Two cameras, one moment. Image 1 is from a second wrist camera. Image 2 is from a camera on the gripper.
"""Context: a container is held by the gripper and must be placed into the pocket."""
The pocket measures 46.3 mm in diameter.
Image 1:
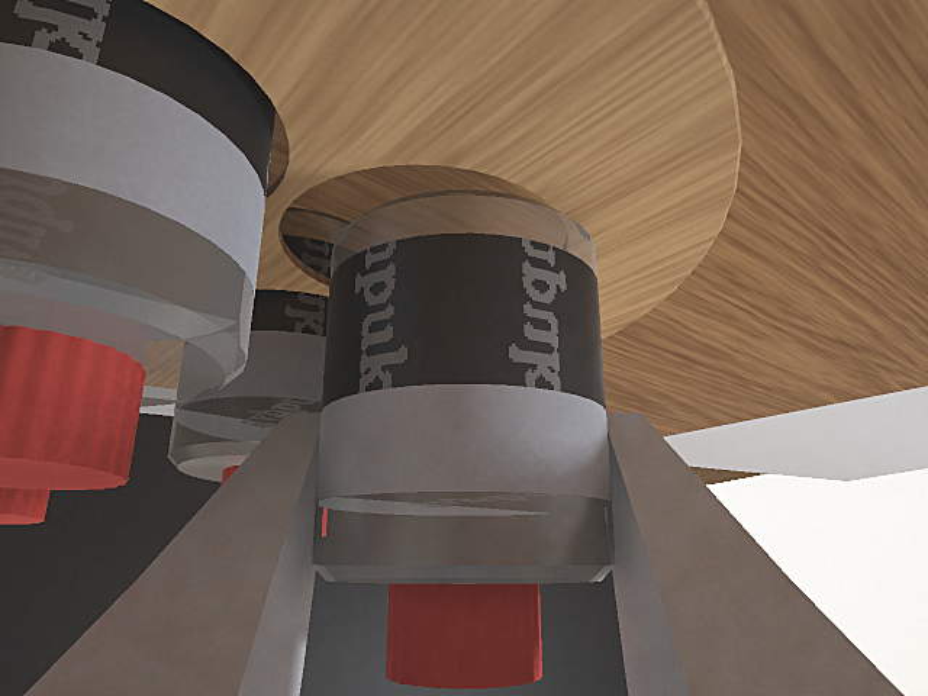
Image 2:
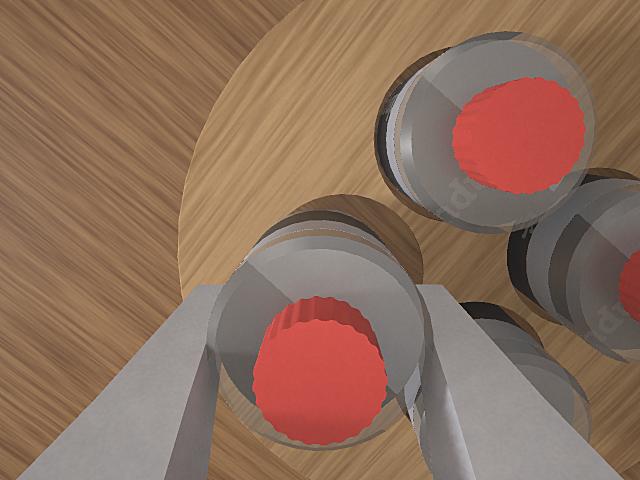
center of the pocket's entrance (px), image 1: (424, 249)
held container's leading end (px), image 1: (463, 250)
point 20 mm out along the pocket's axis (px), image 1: (422, 365)
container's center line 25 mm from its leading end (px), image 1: (463, 402)
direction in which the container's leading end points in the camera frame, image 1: [0.00, -0.95, 0.30]
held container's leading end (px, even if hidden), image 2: (320, 280)
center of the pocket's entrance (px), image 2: (342, 275)
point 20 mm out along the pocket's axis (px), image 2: (346, 298)
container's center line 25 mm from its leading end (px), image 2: (320, 308)
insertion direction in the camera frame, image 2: [0.00, -0.21, 0.98]
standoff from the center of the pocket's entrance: 1.0 mm
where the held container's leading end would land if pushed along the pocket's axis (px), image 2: (320, 279)
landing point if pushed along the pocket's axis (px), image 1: (463, 245)

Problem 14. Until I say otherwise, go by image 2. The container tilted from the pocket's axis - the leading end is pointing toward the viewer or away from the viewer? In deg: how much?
3° away

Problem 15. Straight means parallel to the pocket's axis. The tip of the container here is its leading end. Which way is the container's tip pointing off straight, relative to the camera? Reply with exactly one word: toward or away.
away

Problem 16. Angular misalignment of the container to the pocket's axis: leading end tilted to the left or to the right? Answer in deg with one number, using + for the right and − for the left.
0
